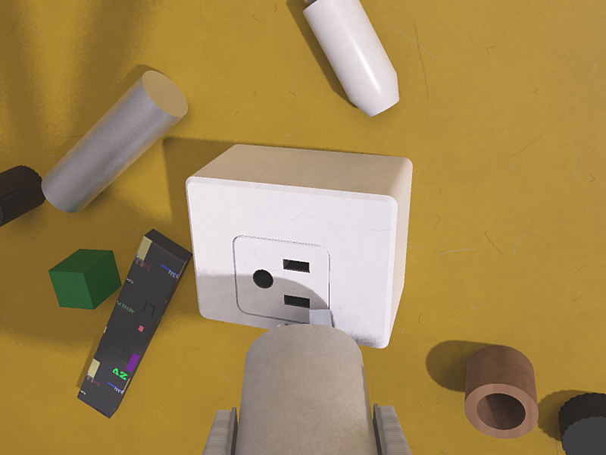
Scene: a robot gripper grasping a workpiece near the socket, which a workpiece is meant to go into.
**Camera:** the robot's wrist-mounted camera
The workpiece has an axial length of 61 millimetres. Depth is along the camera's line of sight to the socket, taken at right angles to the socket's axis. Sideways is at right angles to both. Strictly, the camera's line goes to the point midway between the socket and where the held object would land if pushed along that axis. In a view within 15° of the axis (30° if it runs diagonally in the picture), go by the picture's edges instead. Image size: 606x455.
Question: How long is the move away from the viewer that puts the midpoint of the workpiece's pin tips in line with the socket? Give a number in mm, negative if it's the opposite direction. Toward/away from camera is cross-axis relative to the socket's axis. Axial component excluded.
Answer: -7
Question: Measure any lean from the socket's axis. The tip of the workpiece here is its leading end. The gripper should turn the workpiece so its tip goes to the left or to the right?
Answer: So the tip goes to the right.
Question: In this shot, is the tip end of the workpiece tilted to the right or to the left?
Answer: It's tilted to the left.
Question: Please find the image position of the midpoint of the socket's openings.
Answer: [280, 281]
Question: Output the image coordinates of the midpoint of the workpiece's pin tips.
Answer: [303, 328]
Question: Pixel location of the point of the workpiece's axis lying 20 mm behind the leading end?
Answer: [304, 374]
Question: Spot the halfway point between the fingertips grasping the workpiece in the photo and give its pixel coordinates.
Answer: [305, 429]
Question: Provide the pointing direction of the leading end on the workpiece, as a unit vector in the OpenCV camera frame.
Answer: [-0.02, -0.47, 0.88]
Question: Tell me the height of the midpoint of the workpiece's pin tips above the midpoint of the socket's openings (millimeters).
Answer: 5
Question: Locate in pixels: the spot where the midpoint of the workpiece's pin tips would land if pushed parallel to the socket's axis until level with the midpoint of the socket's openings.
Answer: [307, 318]
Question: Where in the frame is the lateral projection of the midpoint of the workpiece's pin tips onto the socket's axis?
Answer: [275, 290]
